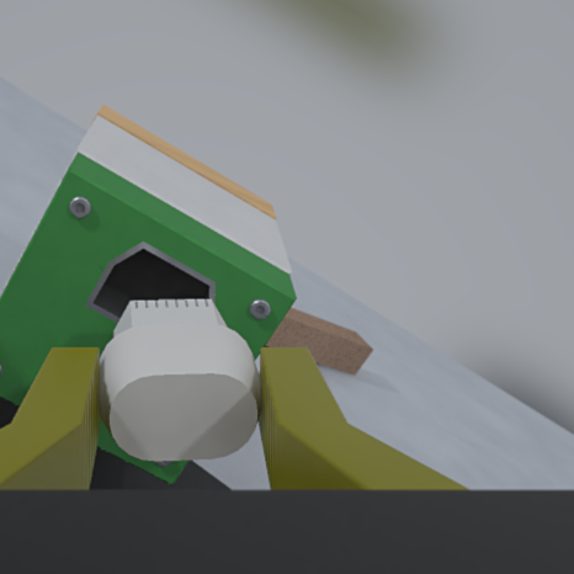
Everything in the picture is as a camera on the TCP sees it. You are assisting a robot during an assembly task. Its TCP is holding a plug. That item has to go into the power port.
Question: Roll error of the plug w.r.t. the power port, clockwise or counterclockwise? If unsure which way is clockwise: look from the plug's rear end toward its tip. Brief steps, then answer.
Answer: Across its tip, its midline runs from (114, 337) to (227, 334)
Matched to the power port, that would run from (121, 310) to (219, 360)
So it's rolled about 30° counterclockwise
Answer: Counterclockwise
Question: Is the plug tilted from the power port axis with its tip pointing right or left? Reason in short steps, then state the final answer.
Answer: Tip at (170, 335)
30 mm back along its center line: (182, 409)
If it were straight, that would be at (167, 402)
The difference has a component of 15.9 px right
At about 6.24 px/mm, that's 15.9 / 6.24 = 2.5 mm
Its rear end leans asin(2.5 / 30) = 5° that way, so its tip points left
Answer: Left
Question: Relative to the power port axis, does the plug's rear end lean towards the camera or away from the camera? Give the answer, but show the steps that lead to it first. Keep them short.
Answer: If it were straight, the plug would be seen about 21° from end-on
It's seen about 23° from end-on
Its rear end leans 23 - 21 = 2° away from the camera, so its tip points towards the camera
Answer: Away
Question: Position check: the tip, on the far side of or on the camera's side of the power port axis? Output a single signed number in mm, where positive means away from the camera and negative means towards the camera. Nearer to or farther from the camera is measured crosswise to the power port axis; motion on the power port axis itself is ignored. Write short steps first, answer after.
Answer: Tip at (170, 335), power port at (158, 298)
Gap along the axis ≈ 16.4 mm
Pushed straight in, it lands at (172, 307)
Its miss has a component of 7.7 px away from the camera
Scale that way ≈ 4.68 px/mm
Offset = 7.7 / 4.68 = 1.6 mm
Answer: 1.6
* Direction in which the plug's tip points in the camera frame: [-0.07, -0.45, 0.89]
